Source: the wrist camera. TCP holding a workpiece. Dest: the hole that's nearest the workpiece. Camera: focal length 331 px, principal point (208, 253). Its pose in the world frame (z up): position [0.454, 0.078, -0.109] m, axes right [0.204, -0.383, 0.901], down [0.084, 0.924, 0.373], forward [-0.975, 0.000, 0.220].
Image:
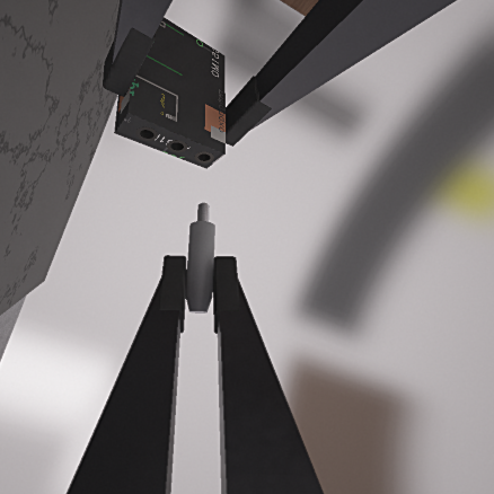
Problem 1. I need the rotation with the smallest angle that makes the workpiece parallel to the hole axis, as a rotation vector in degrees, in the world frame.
[2, -1, 0]
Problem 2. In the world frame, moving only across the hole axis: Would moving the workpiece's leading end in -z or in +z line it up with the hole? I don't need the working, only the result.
-z
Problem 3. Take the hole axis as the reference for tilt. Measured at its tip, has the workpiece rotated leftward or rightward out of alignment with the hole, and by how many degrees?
Rightward, 2°
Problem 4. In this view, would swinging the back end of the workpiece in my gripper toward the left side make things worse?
Yes
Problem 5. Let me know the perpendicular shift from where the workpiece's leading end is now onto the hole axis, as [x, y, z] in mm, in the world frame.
[3.1, -0.9, -1.1]
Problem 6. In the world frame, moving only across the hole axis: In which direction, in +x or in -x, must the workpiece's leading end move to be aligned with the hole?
+x
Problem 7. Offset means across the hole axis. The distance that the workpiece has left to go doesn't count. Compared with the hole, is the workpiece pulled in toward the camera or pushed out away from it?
Pushed out
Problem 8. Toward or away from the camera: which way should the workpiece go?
Toward the camera
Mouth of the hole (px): (204, 157)
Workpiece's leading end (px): (203, 204)
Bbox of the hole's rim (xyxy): [198, 153, 210, 161]
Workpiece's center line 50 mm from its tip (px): (198, 311)
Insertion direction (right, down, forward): [0.01, -0.96, 0.29]
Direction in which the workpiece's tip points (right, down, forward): [0.04, -0.95, 0.30]
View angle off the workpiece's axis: 64 degrees
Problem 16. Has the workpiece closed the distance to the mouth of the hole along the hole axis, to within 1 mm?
No
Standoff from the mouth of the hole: 0.0231 m
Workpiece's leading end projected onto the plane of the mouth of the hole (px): (204, 161)
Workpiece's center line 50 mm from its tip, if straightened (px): (202, 311)
